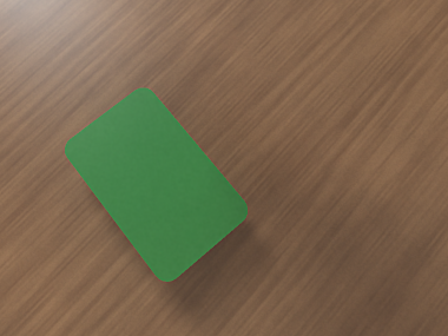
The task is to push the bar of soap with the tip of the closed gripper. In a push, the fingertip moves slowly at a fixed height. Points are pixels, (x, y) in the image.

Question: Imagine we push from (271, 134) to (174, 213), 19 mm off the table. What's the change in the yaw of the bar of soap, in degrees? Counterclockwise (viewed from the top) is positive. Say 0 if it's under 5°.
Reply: -34
